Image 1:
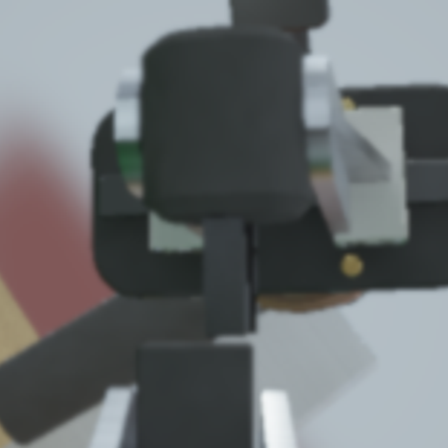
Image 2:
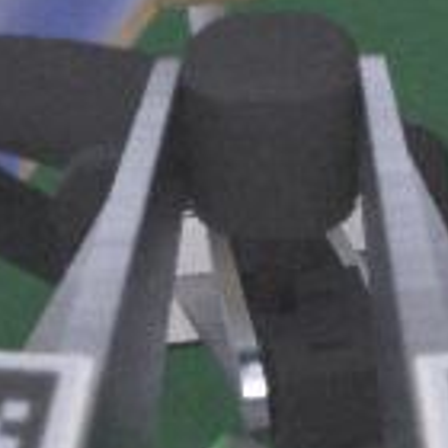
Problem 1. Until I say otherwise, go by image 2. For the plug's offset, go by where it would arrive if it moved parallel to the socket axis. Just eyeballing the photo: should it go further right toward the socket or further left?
It should go further right.
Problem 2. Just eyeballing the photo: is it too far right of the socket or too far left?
It's too far left.
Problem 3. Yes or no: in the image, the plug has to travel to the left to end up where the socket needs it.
No
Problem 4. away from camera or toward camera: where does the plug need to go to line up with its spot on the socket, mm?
toward camera, 7.2 mm
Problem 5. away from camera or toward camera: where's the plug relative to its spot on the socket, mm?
away from camera, 7.2 mm
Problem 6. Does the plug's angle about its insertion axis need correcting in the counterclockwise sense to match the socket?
Yes.
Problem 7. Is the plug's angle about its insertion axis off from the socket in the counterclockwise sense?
No.
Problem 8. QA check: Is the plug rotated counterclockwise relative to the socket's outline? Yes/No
No
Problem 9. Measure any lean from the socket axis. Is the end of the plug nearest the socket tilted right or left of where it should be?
left
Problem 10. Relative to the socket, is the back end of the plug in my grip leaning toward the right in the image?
Yes
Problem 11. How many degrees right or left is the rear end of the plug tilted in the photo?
2° right.
